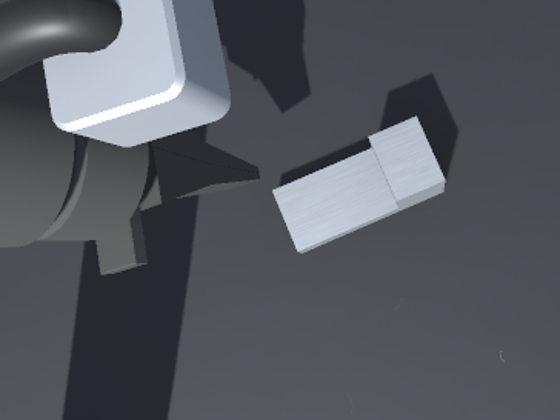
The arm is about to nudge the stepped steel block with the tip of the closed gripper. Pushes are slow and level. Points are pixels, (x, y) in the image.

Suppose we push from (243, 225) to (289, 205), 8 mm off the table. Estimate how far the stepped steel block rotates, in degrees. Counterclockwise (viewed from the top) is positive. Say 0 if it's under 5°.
0
